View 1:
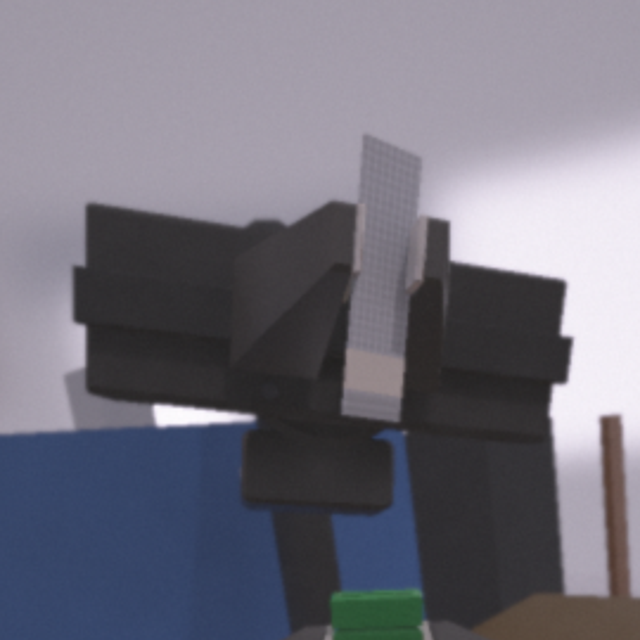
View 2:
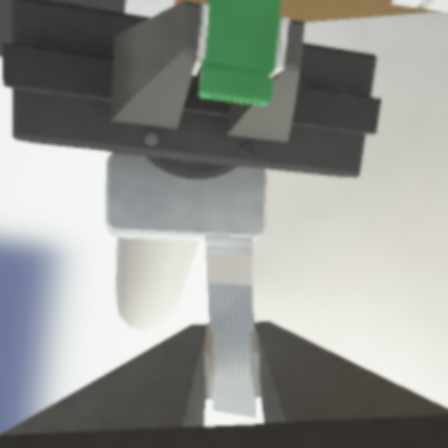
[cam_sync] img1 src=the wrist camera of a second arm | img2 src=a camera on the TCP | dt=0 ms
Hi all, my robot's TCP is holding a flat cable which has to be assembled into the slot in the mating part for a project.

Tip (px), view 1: (371, 418)
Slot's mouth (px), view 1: (376, 593)
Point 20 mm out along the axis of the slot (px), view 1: (371, 468)
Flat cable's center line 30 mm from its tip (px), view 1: (387, 218)
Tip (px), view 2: (228, 236)
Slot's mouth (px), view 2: (234, 100)
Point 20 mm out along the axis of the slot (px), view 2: (226, 196)
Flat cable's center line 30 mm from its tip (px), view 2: (232, 372)
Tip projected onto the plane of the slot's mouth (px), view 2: (240, 95)
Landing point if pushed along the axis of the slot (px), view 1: (377, 585)
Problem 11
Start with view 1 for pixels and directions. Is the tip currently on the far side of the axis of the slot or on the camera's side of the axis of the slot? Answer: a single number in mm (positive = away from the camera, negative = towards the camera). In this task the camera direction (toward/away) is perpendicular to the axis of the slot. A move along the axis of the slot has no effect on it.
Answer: 6.6
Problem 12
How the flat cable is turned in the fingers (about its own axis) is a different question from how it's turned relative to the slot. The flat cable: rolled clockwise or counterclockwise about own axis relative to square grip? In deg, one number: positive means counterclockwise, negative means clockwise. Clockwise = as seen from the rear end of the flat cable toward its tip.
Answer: 24
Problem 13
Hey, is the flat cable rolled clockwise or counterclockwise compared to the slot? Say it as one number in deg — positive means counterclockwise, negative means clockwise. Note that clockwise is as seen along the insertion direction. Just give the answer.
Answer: 33
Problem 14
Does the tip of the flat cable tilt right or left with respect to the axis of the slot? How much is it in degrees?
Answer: Left, 7°
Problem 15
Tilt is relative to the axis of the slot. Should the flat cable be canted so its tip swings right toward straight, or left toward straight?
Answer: Right
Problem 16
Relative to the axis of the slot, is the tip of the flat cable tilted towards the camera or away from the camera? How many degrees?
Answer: 0°
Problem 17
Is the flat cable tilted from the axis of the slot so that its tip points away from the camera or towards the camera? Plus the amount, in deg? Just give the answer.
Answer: 0°
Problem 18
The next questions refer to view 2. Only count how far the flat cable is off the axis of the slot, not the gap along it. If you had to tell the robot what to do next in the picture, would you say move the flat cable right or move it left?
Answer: I'd say move it left.
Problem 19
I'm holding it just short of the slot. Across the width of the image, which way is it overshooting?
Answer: To the right.
